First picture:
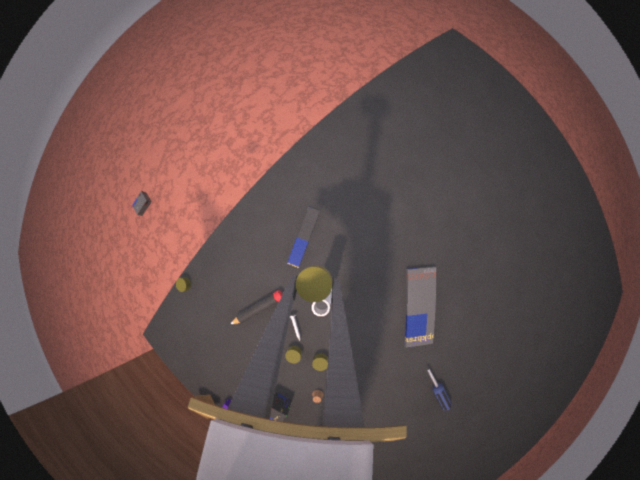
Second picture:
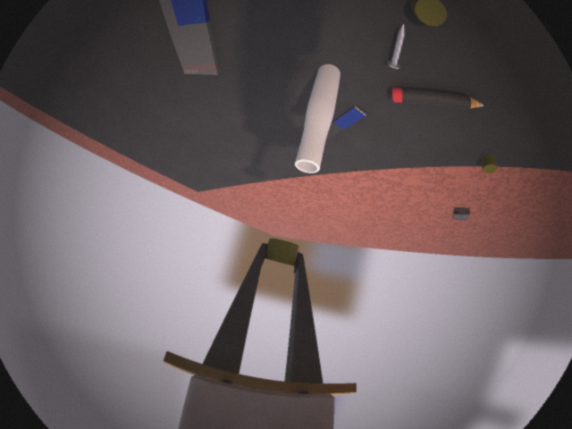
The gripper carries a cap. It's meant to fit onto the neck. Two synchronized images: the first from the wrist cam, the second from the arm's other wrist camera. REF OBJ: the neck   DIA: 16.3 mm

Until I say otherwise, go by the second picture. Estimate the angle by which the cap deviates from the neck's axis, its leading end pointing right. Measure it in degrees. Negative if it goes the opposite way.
0
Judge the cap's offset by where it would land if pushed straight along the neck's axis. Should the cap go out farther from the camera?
No
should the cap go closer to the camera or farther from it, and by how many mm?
closer to the camera, 30.7 mm
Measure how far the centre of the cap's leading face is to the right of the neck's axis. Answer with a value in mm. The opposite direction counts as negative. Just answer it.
-2.4
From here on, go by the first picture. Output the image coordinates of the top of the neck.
x=320, y=307
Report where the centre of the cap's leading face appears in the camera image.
x=316, y=281
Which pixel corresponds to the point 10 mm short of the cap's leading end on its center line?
x=314, y=283
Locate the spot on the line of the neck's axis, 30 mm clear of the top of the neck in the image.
x=318, y=317
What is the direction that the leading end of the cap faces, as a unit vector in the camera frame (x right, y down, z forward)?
[0.07, 0.05, 1.00]
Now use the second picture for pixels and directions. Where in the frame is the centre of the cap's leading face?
x=284, y=242
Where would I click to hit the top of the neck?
x=307, y=166
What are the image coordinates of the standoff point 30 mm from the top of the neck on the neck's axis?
x=296, y=210
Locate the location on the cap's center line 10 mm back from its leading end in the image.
x=280, y=255
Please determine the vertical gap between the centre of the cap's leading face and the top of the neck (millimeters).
47.0 mm
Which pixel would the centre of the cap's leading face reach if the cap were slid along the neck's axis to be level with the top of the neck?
x=299, y=184
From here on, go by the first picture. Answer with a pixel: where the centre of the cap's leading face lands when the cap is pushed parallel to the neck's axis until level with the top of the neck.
x=320, y=274
